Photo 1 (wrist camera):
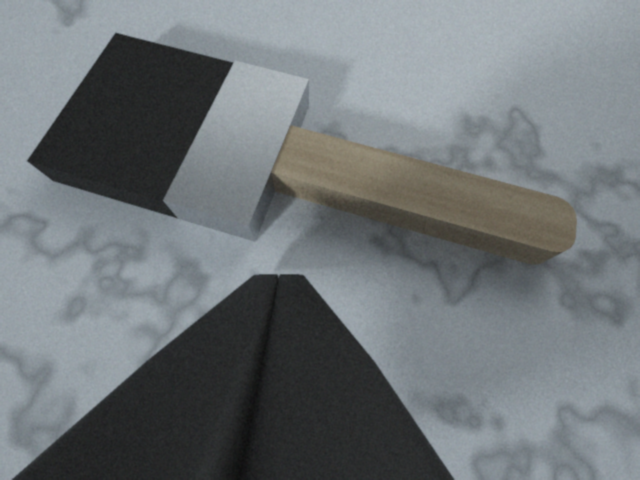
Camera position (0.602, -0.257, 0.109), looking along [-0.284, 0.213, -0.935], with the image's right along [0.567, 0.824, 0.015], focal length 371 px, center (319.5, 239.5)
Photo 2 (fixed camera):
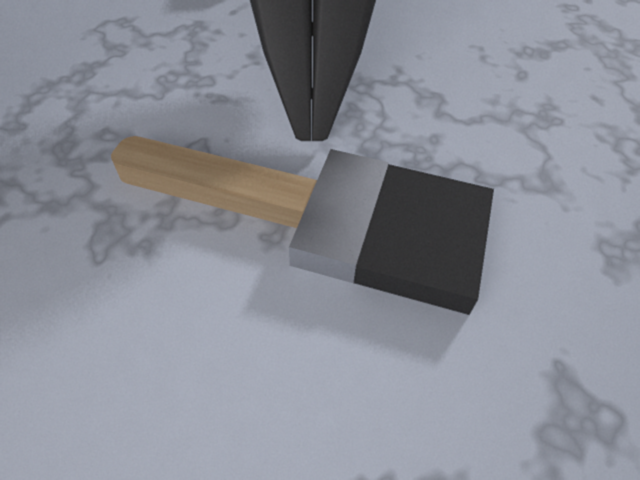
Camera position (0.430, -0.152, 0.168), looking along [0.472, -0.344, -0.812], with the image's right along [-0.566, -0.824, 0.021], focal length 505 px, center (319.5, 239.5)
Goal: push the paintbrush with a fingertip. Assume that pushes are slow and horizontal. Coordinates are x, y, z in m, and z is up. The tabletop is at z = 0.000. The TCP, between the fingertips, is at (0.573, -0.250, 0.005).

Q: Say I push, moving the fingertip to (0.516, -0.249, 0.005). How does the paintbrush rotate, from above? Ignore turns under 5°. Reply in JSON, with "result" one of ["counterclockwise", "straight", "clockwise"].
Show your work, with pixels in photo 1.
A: The push goes from (279, 278) to (189, 138).
In photo 1, it goes mostly up.
The center of mass is at (259, 152).
The push's line passes left of the center of mass.
Pushing up, left of the center of mass, turns it clockwise.
Answer: {"result": "clockwise"}
